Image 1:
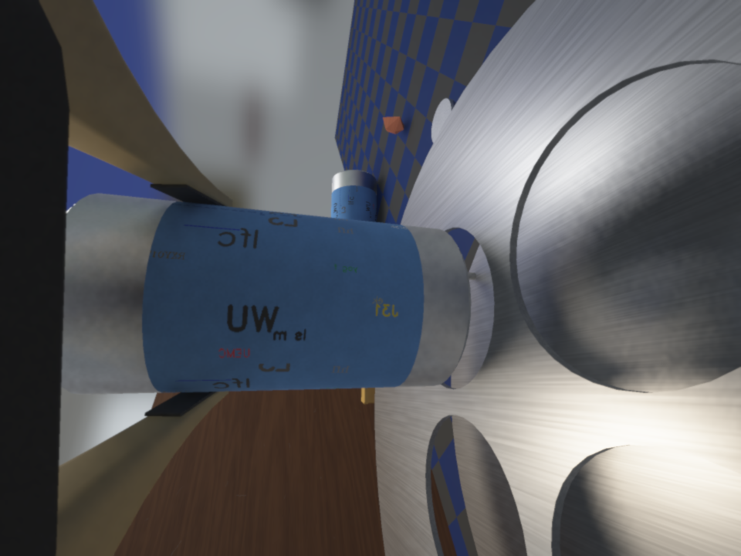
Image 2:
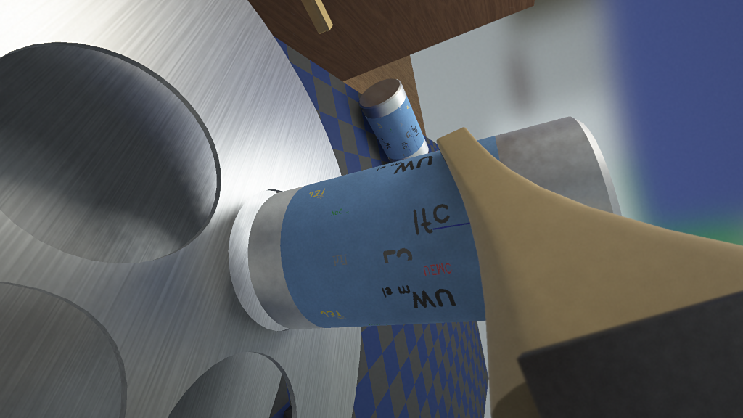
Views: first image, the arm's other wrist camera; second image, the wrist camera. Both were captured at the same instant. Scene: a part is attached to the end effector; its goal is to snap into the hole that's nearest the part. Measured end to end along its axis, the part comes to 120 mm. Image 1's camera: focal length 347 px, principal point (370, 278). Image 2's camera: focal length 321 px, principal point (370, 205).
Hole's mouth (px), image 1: (446, 306)
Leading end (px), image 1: (432, 306)
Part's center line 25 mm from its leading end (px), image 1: (374, 303)
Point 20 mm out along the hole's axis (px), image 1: (402, 304)
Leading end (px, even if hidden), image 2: (296, 257)
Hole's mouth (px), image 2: (285, 257)
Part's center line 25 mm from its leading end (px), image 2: (341, 250)
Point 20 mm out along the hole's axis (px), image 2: (319, 251)
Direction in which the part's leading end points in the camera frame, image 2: [-0.90, 0.19, 0.40]
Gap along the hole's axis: 7.3 mm
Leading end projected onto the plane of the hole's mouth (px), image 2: (284, 259)
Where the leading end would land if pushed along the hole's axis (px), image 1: (448, 306)
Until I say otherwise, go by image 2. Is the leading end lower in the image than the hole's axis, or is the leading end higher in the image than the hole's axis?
Lower
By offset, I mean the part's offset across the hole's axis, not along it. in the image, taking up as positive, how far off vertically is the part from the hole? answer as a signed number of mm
-1.1 mm
